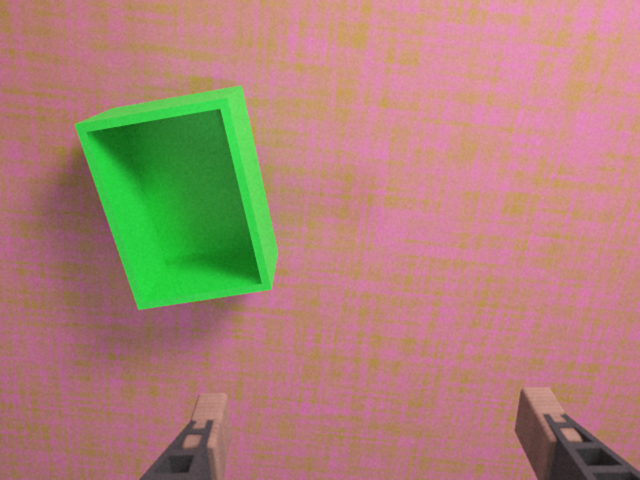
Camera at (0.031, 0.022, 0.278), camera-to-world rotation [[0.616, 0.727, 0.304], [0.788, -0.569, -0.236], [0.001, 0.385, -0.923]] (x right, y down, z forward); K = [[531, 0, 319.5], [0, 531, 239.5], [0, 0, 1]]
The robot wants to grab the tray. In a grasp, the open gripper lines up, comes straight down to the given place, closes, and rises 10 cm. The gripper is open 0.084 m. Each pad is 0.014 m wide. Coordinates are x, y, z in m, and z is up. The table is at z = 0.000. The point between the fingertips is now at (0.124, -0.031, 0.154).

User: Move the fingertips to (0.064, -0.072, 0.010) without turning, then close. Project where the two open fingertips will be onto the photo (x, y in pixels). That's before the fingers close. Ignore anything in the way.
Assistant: (138, 192) and (297, 189)

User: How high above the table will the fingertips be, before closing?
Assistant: 0.010 m

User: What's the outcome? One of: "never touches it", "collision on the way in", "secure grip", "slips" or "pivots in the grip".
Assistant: collision on the way in
